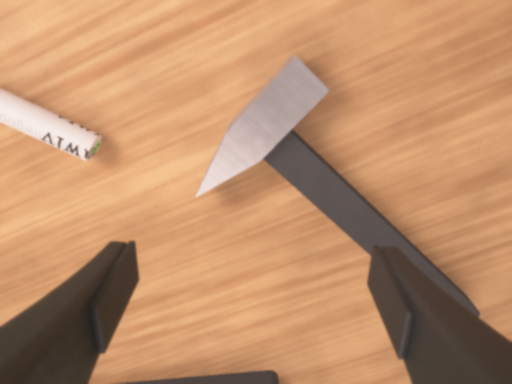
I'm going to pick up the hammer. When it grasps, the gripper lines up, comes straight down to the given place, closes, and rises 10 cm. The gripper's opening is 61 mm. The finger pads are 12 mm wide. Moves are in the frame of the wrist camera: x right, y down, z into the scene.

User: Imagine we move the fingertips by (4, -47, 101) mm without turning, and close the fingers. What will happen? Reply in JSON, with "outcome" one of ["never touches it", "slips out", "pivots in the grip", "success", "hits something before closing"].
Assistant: {"outcome": "success"}

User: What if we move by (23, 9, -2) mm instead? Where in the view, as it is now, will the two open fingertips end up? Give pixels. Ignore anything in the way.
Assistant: (224, 297) and (459, 302)

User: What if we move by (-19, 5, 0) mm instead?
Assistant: (66, 278) and (298, 283)

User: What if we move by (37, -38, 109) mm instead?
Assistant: (266, 155) and (379, 157)

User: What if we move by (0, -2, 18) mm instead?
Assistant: (155, 243) and (352, 247)

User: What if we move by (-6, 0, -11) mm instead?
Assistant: (99, 267) and (356, 272)

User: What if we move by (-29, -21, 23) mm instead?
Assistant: (68, 181) and (257, 184)

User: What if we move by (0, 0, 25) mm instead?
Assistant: (160, 246) and (347, 250)

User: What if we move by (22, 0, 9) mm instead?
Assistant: (224, 254) and (437, 258)
